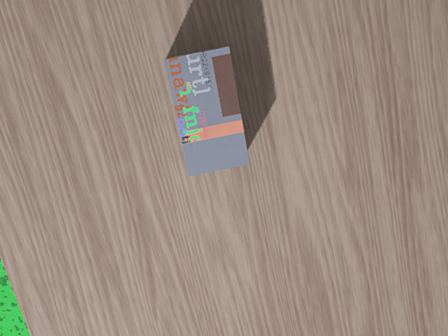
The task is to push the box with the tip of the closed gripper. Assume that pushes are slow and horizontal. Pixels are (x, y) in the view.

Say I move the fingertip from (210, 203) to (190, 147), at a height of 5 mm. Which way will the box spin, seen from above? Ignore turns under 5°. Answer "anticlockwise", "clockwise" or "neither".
clockwise
